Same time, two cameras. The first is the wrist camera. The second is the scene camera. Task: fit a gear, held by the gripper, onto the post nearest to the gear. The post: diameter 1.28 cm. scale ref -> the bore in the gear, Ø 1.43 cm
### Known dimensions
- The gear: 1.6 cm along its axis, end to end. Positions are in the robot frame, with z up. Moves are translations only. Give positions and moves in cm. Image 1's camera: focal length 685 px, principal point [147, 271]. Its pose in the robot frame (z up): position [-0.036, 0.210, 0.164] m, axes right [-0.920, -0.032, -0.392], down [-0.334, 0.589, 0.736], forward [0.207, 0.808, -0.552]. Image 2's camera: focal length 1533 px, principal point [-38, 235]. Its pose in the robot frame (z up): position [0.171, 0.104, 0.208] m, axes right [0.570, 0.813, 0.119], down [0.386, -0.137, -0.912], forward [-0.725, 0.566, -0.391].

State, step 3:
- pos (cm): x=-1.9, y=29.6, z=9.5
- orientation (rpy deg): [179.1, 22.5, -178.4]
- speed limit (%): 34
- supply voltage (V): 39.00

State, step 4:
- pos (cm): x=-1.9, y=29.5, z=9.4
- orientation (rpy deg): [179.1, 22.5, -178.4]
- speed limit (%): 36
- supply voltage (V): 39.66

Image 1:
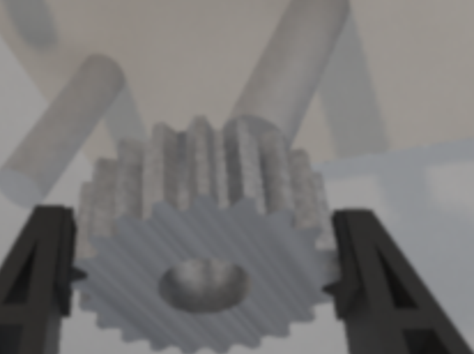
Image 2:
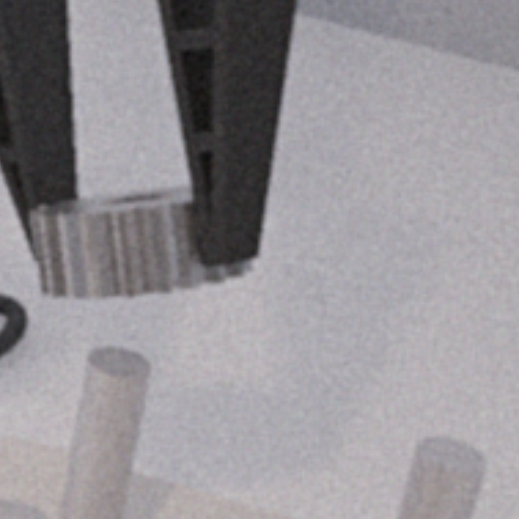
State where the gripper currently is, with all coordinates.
x=-1.9, y=29.5, z=9.4
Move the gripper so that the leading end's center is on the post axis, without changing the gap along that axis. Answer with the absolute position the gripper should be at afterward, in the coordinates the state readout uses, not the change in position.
x=-2.2, y=29.5, z=9.4
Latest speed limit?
36%
